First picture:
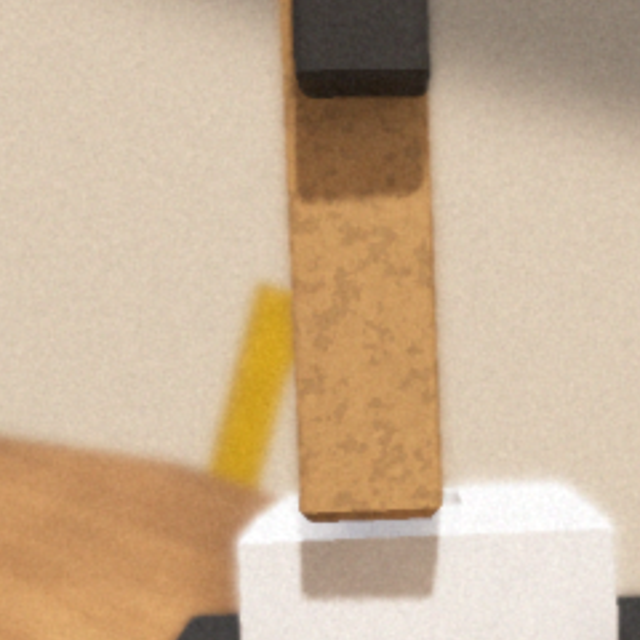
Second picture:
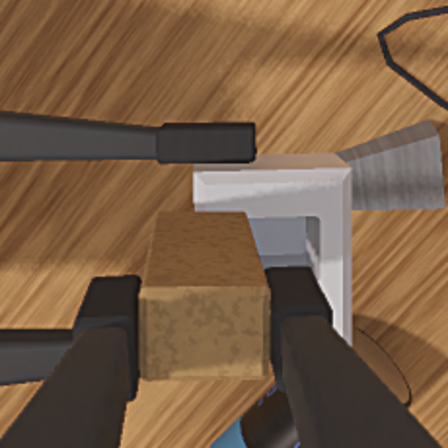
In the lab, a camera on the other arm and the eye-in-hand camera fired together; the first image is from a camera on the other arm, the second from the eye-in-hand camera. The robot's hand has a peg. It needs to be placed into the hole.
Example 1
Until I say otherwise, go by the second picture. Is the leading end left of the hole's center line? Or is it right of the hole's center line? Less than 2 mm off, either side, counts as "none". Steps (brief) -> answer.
Leading end at (201, 243), hole at (275, 251)
Gap along the axis ≈ 0.2 mm
Pushed straight in, it lands at (201, 243)
Its miss has a component of 74.4 px left
Scale that way ≈ 6.62 px/mm
Offset = 74.4 / 6.62 = 11.2 mm
=> left
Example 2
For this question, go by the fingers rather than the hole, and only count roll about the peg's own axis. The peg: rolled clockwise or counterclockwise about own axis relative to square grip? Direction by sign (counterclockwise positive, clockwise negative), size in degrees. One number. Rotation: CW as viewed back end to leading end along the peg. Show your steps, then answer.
Across its leading end, its midline runs from (160, 243) to (240, 243)
Square in the fingers, that would run from (160, 245) to (240, 241)
So it's rolled about 3° clockwise
=> -3
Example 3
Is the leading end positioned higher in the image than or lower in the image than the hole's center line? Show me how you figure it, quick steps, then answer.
Leading end at (201, 243), hole at (275, 251)
Gap along the axis ≈ 0.2 mm
Pushed straight in, it lands at (201, 243)
Its miss has a component of 9.5 px up in the image
Scale that way ≈ 6.47 px/mm
Offset = 9.5 / 6.47 = 1.5 mm
=> higher
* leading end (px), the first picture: (376, 512)
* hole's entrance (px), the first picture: (400, 499)
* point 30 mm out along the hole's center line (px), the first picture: (387, 148)
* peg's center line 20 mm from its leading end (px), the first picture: (366, 249)
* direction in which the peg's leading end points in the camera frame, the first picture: [0.03, 1.00, 0.04]
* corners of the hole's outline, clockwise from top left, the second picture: (229, 218), (320, 215), (320, 282), (230, 286)
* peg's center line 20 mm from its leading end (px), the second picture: (202, 280)
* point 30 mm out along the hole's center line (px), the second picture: (299, 312)
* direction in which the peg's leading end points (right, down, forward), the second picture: [-0.08, -0.14, 0.99]
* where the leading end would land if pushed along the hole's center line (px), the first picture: (377, 514)
